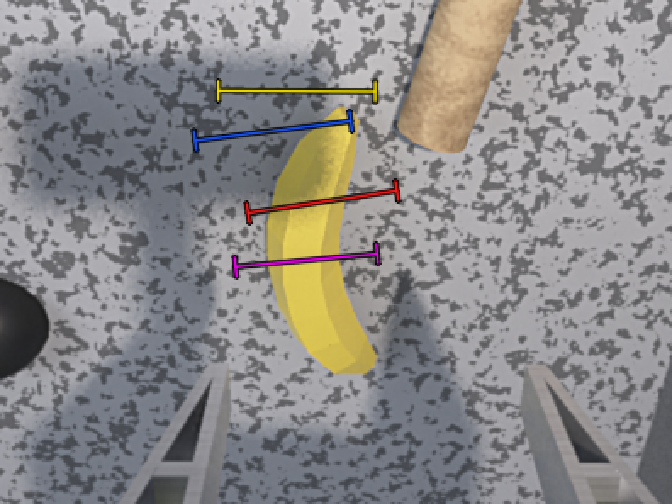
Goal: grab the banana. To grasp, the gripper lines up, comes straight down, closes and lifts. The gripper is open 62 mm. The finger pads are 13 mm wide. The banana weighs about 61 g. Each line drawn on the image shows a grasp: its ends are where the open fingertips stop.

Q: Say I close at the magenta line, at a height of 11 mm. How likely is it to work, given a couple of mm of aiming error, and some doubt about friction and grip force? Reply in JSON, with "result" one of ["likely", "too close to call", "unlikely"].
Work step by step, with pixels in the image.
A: Open fingertips: (235, 266) and (377, 253)
Way in: clear.
The fingers overlap it by 16 mm from their tips.
Width at the pads: 31 mm
Once gripped, the pads press on it head-on.
Weight: about 61 g
Center of mass: (316, 261), 6 mm horizontally from the middle of where it's gripped
The pads can hold that.
Answer: {"result": "likely"}
